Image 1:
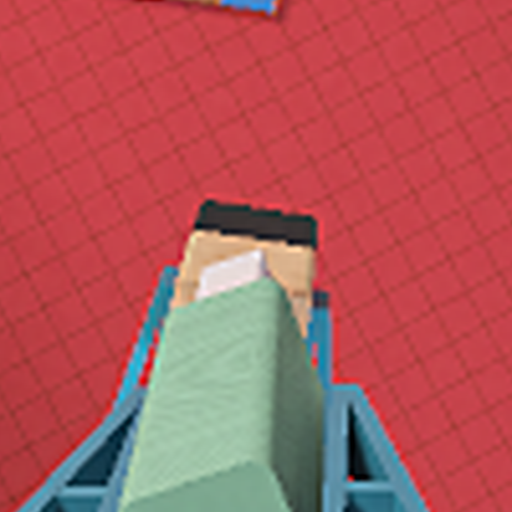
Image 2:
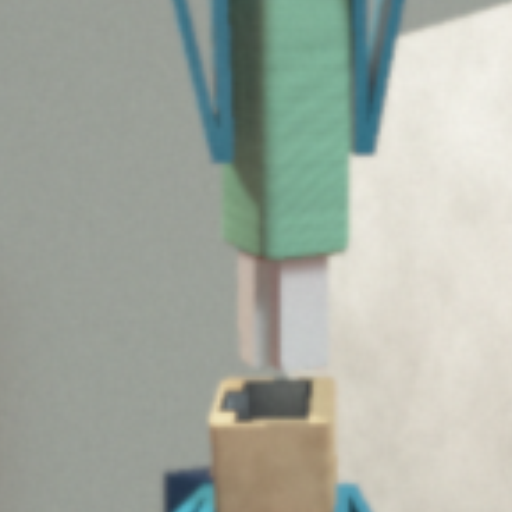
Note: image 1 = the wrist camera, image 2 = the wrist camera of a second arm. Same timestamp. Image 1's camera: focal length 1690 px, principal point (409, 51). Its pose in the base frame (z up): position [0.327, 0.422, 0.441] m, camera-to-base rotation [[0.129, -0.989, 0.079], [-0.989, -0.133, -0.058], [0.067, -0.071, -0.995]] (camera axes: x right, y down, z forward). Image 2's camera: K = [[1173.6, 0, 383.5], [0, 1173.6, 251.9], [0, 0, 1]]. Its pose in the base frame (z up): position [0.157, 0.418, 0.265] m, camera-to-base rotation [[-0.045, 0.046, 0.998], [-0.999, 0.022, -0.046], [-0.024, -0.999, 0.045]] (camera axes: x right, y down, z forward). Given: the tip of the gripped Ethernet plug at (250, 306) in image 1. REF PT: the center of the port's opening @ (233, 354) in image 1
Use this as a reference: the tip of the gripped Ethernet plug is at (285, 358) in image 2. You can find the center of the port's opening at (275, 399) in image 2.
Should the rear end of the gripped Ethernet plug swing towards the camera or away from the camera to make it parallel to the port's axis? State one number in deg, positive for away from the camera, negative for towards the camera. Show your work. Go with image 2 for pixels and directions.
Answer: If it were straight, the gripped Ethernet plug would be seen about 70° from end-on
It's seen about 72° from end-on
Its rear end leans 72 - 70 = 2° away from the camera, so its tip points towards the camera
=> -2

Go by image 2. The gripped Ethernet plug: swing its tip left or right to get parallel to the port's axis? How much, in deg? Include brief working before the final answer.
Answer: Tip at (285, 358)
30 mm back along its center line: (284, 130)
If it were straight, that would be at (277, 132)
The difference has a component of 6.8 px right
At about 7.98 px/mm, that's 6.8 / 7.98 = 0.9 mm
Its rear end leans asin(0.9 / 30) = 2° that way, so its tip points left
=> 2° right

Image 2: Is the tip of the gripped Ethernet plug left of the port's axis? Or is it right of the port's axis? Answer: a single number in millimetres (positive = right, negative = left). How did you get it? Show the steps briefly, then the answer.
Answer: Tip at (285, 358), port at (275, 399)
Gap along the axis ≈ 3.0 mm
Pushed straight in, it lands at (286, 379)
Its miss has a component of 12.1 px right
Scale that way ≈ 7.75 px/mm
Offset = 12.1 / 7.75 = 1.6 mm
=> +1.6

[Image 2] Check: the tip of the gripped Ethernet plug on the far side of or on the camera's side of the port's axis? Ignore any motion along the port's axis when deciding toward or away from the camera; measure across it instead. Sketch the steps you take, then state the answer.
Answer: Image 2: tip at (285, 358), port at (275, 399)
Image 1: tip at (250, 306), port at (233, 354)
Let g be the gap along the axis, d the offset away from image 2's camera, and s the offset to the right in image 2
s ≈ 1.6 mm
In image 2 it looks 5.4 mm out along the axis: 0.93 g + 0.37 d = 5.4
In image 1 it looks -5.3 mm out along the axis: 0.4 g - 0.91 d - 0.1 s = -5.3
Solving: g = 3.0 mm, d = 7.0 mm
=> Far side

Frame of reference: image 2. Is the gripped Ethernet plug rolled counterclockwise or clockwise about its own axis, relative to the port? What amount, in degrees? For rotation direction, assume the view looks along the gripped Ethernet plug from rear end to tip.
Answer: 29° counterclockwise
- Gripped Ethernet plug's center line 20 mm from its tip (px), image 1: (243, 378)
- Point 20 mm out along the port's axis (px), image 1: (217, 435)
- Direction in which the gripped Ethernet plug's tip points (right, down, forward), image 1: [-0.06, -0.20, 0.98]
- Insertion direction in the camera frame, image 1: [-0.02, -0.22, 0.97]
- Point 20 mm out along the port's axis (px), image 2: (269, 246)
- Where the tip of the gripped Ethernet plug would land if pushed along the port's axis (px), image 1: (252, 296)

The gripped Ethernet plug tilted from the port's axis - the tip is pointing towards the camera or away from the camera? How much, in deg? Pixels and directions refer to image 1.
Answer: 2° away
